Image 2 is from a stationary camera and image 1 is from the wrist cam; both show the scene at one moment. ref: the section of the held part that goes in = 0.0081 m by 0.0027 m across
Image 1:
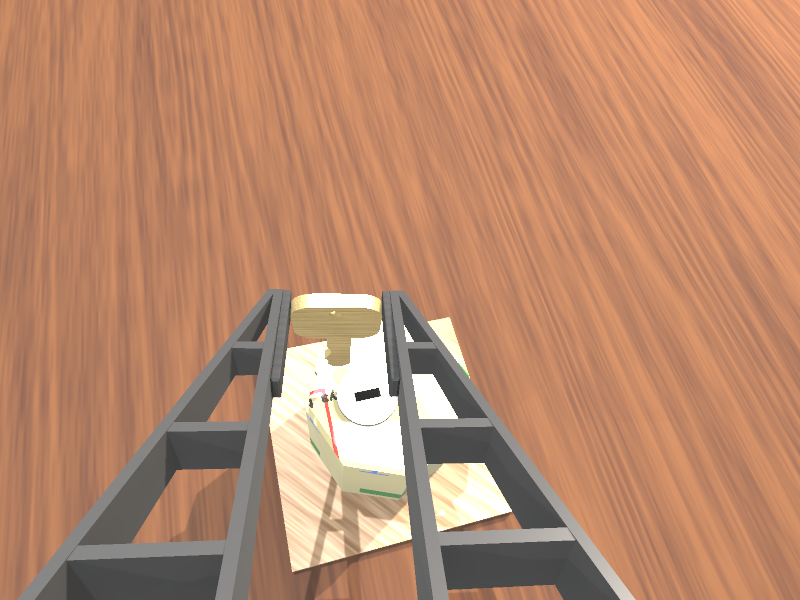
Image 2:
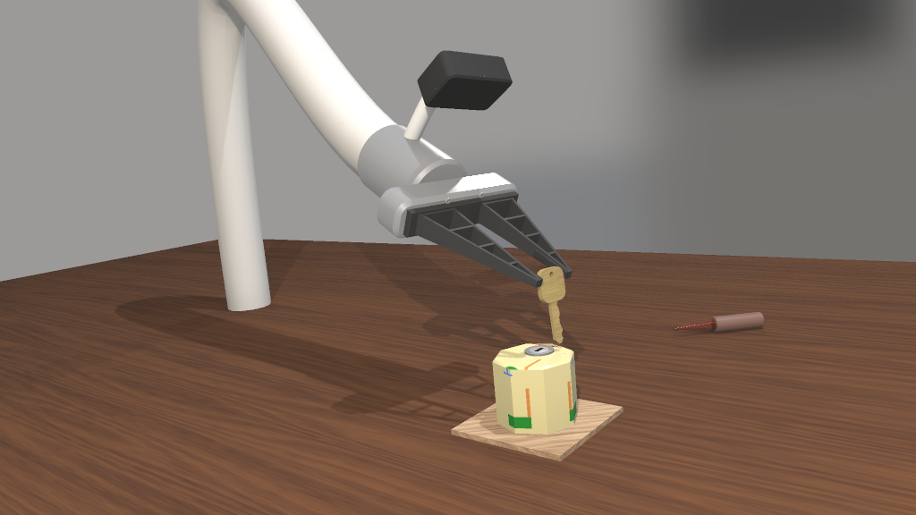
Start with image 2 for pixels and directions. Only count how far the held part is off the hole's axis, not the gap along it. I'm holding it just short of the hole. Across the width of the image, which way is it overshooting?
To the right.
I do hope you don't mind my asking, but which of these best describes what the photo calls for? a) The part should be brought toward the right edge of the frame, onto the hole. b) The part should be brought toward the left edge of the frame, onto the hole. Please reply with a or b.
b
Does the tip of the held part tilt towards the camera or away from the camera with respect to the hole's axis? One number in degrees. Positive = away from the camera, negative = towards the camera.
-4.2
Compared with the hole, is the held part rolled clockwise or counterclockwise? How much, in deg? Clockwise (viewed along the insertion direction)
clockwise, 12.1°
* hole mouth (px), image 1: (367, 394)
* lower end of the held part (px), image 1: (337, 362)
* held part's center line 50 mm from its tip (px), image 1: (336, 305)
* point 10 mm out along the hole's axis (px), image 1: (369, 384)
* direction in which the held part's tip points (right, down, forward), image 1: [-0.10, 0.39, 0.92]
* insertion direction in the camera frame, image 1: [-0.10, 0.48, 0.87]
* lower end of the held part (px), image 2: (559, 343)
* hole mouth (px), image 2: (539, 349)
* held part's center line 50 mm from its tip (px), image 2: (549, 273)
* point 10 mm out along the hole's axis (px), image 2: (538, 336)
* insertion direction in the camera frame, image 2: [0.09, 0.98, 0.17]
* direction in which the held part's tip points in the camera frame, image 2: [0.15, 0.98, 0.09]
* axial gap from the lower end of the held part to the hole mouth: 0.0039 m
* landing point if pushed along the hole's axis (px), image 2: (559, 348)
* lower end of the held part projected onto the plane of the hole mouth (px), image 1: (337, 366)
